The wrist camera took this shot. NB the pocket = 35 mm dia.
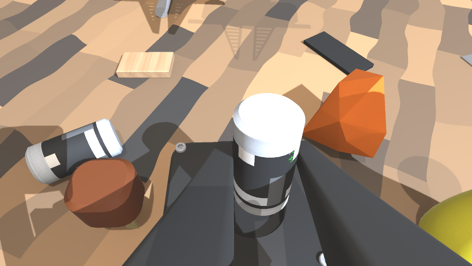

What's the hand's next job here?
Tilt the grasped can's top 8° nearer to the camera, pivoting on its leading end. Shift the grasped can 3.7 mm to the left. Then slide it straight in.
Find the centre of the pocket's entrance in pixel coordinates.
[252, 203]
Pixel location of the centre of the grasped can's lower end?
[260, 193]
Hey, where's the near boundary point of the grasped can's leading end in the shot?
[258, 213]
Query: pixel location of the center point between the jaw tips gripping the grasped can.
[262, 144]
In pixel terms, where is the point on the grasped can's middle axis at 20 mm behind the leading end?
[263, 165]
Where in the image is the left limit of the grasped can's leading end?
[238, 190]
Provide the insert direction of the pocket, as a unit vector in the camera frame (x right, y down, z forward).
[0.01, 0.62, 0.79]
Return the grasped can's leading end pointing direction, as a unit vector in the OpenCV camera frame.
[0.00, 0.72, 0.69]
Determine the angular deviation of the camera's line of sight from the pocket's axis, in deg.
24
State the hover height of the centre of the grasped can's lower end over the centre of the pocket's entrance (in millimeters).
16.8
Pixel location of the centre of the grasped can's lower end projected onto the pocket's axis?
[253, 188]
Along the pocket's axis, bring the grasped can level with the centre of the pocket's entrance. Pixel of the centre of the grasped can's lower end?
[258, 208]
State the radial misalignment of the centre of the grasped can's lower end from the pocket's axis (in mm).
4.3
